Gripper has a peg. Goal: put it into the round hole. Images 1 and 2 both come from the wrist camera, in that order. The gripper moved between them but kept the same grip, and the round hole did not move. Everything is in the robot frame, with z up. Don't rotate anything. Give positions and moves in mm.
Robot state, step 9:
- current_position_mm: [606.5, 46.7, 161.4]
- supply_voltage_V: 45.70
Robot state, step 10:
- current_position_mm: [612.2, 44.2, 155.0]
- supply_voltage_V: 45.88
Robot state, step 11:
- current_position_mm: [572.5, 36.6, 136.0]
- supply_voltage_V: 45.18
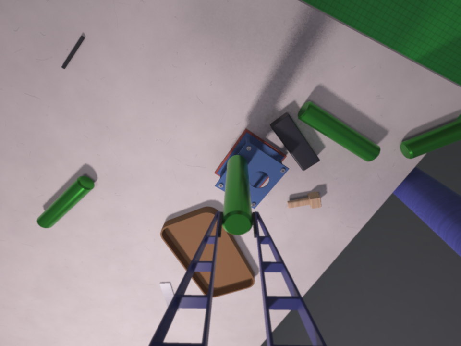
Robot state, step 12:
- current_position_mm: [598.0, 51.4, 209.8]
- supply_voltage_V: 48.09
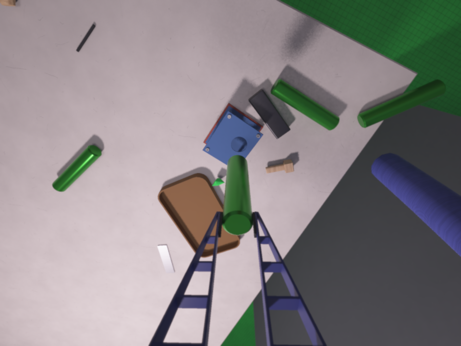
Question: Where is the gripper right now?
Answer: [598.0, 51.4, 209.8]

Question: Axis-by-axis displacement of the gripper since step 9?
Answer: [-8.5, 4.7, 48.4]

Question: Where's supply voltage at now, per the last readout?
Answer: 48.09 V
